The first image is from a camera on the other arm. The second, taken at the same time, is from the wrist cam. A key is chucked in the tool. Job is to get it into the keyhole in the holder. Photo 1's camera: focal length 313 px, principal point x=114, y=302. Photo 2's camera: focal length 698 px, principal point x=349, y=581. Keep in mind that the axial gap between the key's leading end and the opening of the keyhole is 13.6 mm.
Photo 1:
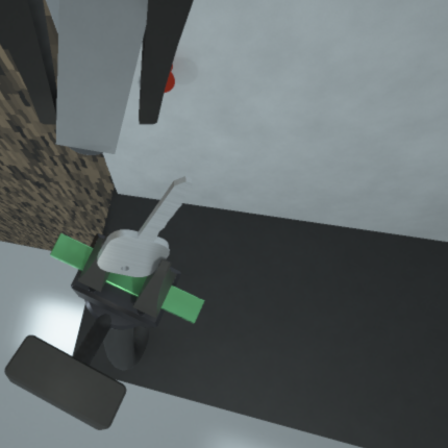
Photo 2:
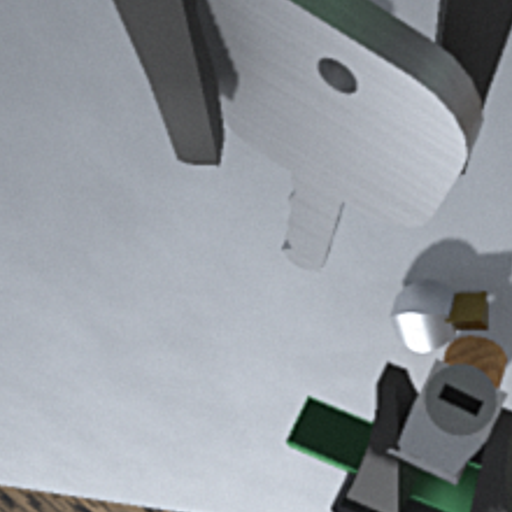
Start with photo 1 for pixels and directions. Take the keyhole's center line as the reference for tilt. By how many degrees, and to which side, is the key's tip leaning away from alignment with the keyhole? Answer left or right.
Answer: 8 degrees, right
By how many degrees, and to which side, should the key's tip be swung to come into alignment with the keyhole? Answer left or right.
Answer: 8 degrees, left
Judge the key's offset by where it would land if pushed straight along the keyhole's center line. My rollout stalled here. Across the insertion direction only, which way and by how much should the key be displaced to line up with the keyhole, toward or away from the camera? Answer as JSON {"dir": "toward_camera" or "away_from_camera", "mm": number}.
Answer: {"dir": "toward_camera", "mm": 13.4}
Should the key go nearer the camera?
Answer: Yes
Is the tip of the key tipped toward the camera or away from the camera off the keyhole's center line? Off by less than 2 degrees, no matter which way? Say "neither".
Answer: Away
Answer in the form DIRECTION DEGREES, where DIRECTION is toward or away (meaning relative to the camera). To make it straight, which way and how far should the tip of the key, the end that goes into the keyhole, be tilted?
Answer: toward 7
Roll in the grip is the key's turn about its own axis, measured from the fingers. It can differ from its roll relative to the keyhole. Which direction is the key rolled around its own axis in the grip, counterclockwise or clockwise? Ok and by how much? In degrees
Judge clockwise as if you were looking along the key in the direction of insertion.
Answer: Clockwise, 23 degrees
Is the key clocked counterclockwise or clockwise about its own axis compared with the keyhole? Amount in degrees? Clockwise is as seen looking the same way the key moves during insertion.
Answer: 0 degrees
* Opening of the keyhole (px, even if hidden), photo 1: x=86, y=134
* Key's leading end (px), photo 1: x=188, y=179
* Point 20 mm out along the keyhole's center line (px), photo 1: x=79, y=189
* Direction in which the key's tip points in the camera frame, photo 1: [0.35, -0.42, -0.84]
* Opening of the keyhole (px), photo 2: x=460, y=399
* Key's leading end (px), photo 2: x=302, y=260
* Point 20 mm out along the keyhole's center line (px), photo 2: x=485, y=361
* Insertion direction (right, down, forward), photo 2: [-0.03, 0.04, 1.00]
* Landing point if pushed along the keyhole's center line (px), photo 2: x=305, y=297
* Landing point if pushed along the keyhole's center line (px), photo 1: x=208, y=144
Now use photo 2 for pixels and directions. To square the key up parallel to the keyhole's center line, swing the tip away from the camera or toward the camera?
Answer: Toward
